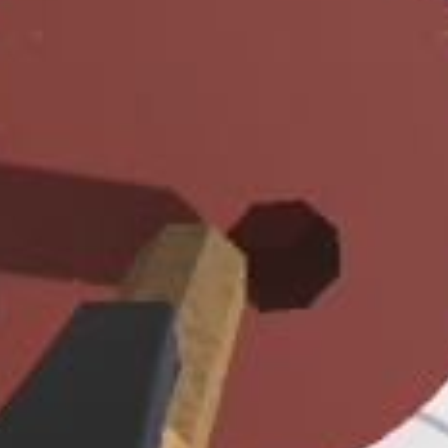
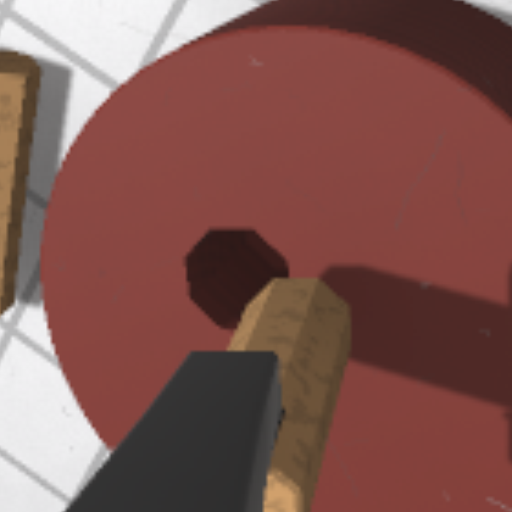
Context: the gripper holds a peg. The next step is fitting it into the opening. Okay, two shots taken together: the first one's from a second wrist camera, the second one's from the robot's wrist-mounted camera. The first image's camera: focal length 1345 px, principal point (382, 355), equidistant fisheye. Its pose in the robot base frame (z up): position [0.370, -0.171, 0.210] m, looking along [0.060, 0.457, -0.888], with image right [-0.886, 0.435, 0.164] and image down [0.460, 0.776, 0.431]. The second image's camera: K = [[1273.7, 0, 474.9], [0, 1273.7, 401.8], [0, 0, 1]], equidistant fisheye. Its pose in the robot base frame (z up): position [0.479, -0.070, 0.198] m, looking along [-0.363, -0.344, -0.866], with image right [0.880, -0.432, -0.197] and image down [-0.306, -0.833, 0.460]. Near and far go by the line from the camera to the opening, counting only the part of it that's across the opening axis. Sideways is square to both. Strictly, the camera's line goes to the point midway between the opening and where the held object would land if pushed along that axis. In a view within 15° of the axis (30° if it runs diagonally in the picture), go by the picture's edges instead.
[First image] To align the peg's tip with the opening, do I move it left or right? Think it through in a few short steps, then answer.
Tip at (191, 273), opening at (281, 256)
Gap along the axis ≈ 8.9 mm
Pushed straight in, it lands at (189, 248)
Its miss has a component of 88.7 px left
Scale that way ≈ 7.28 px/mm
Offset = 88.7 / 7.28 = 12.2 mm
Answer: Right

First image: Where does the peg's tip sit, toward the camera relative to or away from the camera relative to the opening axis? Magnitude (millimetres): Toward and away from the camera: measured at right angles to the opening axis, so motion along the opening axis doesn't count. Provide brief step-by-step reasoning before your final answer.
The first image: tip at (191, 273), opening at (281, 256)
The second image: tip at (299, 324), opening at (237, 280)
Let g be the gap along the axis, d the offset away from the first image's camera, and s the offset to the right in the first image
s ≈ -12.2 mm
In the first image it looks -0.9 mm out along the axis: 0.38 g + 0.92 d + 0.08 s = -0.9
In the second image it looks -1.5 mm out along the axis: 0.52 g - 0.54 d + 0.66 s = -1.5
Solving: g = 8.9 mm, d = -3.6 mm
Answer: Toward, 3.6 mm
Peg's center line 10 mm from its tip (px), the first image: (180, 305)
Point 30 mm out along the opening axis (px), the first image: (305, 349)
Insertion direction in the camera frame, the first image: [-0.16, -0.43, 0.89]
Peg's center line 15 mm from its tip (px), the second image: (283, 371)
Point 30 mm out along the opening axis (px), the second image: (153, 370)
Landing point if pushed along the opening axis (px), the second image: (319, 299)

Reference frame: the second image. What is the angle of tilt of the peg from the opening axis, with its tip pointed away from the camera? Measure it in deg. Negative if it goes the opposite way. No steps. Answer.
8
